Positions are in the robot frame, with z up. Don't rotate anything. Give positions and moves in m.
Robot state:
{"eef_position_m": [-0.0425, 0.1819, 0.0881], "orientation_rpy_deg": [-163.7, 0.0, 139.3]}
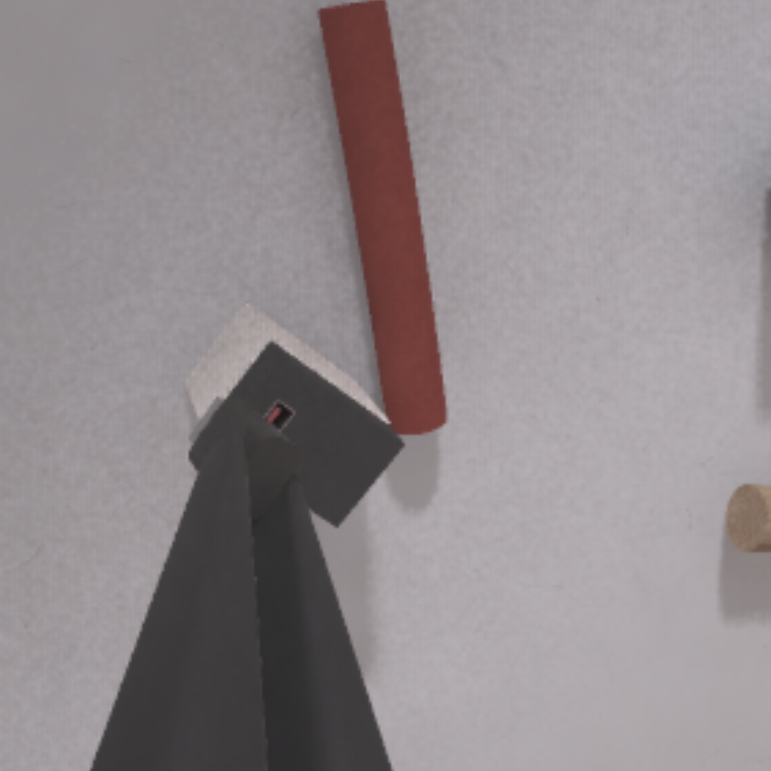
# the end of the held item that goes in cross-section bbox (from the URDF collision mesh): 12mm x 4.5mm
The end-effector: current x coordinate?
-0.0425
